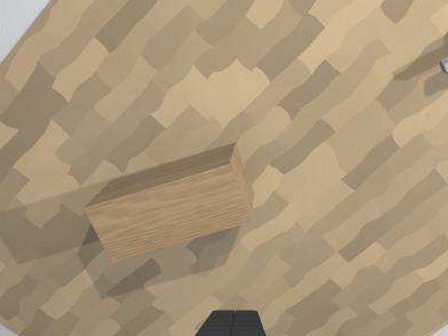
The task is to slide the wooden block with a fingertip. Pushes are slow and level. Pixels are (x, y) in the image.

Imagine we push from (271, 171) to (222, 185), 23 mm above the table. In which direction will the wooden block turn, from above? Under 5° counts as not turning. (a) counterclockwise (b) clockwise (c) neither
c
